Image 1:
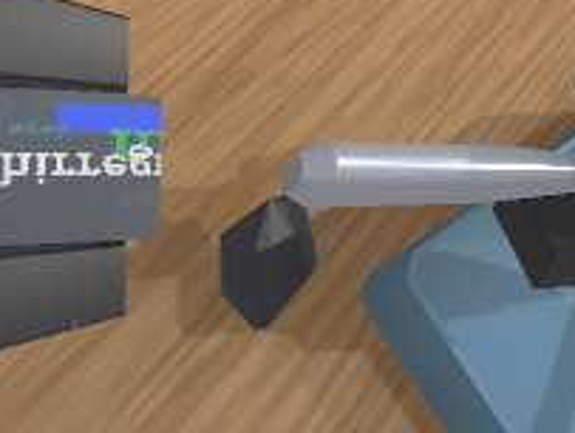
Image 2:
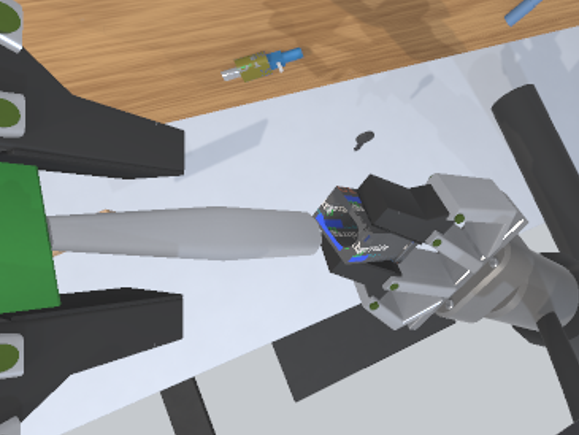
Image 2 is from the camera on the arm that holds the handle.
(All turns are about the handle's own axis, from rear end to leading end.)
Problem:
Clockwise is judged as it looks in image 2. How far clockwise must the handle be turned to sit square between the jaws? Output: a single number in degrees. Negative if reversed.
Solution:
20
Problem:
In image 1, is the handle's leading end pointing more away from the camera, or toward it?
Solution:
toward
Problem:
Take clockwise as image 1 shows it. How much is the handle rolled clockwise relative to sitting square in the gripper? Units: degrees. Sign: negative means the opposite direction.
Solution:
20
